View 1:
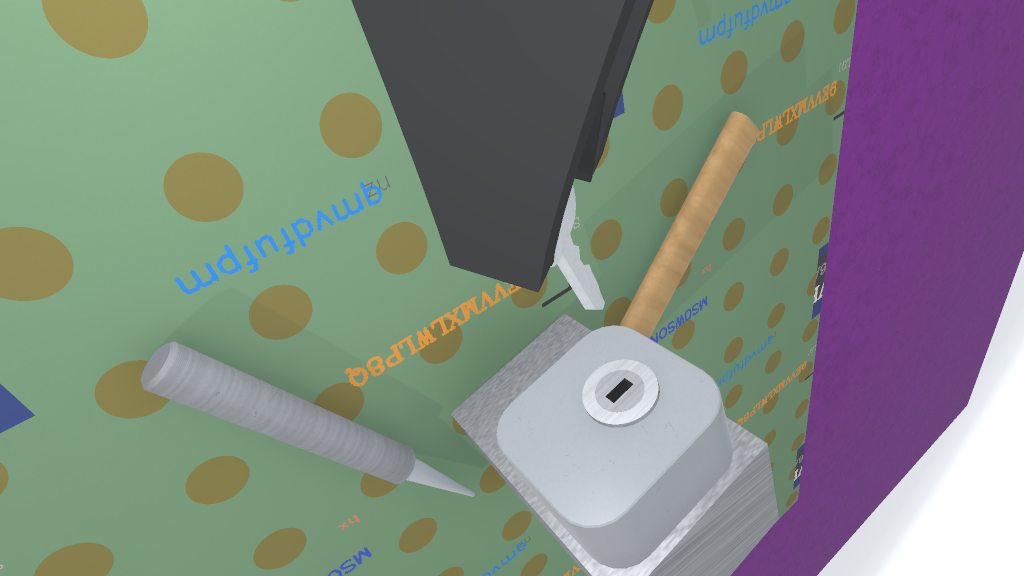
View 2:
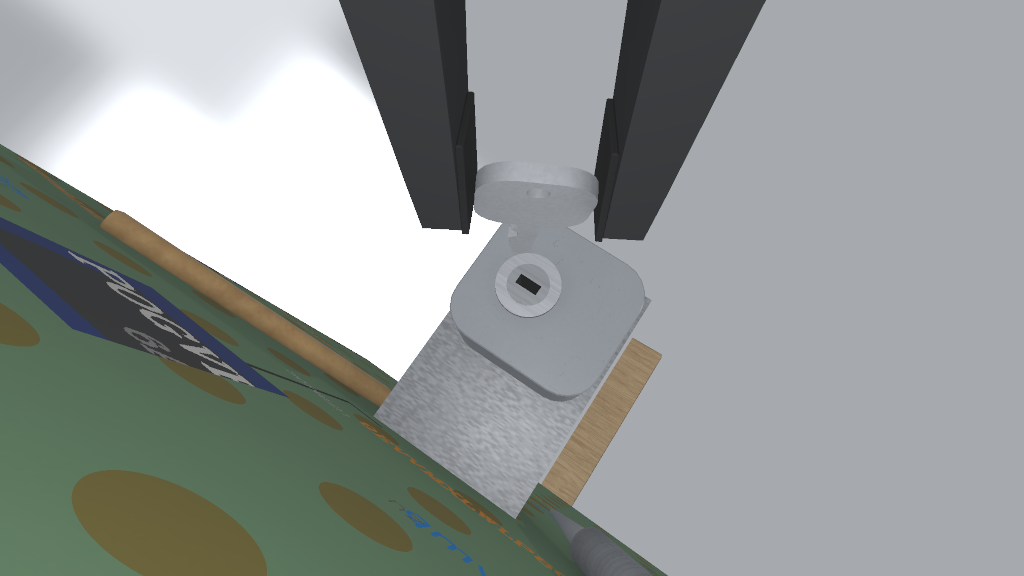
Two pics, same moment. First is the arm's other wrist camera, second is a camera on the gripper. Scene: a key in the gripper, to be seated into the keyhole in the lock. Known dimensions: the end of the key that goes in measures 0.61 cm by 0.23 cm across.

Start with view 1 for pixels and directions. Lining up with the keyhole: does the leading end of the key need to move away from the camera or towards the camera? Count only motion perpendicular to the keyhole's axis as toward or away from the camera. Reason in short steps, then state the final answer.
View 1: tip at (598, 306), keyhole at (619, 390)
View 2: tip at (516, 247), keyhole at (528, 284)
Let g be the gap along the axis, d the offset away from view 1's camera, and s the offset to the right in view 1
s ≈ 3.1 mm
In view 1 it looks 17.7 mm out along the axis: 0.61 g + 0.8 d - 0.01 s = 17.7
In view 2 it looks 8.4 mm out along the axis: 0.27 g - 0.54 d + 0.8 s = 8.4
Solving: g = 26.2 mm, d = 2.2 mm
Final answer: Towards

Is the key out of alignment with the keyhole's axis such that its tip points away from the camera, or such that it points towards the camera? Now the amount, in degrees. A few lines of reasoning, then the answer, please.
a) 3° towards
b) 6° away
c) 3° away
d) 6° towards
Tip at (598, 306)
20 mm back along its center line: (562, 243)
If it were straight, that would be at (570, 235)
The difference has a component of 3.5 px towards the camera
At about 3.14 px/mm, that's 3.5 / 3.14 = 1.1 mm
Its tail end leans asin(1.1 / 20) = 3° that way, so its tip points away from the camera
Final answer: c

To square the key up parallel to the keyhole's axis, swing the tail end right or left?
Right

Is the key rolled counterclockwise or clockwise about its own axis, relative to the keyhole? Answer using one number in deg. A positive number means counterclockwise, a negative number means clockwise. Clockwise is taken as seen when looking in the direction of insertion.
30

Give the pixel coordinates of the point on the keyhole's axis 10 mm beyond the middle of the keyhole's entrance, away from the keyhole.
(608, 365)

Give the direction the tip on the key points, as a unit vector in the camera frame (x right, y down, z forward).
[0.45, 0.61, 0.65]

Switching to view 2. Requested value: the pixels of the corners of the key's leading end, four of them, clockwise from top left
(512, 242), (520, 242), (519, 252), (512, 251)

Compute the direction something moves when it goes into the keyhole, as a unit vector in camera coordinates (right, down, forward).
[0.00, 0.26, 0.96]

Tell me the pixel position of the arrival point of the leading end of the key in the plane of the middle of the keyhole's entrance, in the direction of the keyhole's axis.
(515, 278)

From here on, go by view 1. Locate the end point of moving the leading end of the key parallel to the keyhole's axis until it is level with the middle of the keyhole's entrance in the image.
(628, 378)

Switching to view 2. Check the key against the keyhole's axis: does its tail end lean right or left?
Right

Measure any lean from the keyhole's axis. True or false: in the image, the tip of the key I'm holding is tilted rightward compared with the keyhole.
False
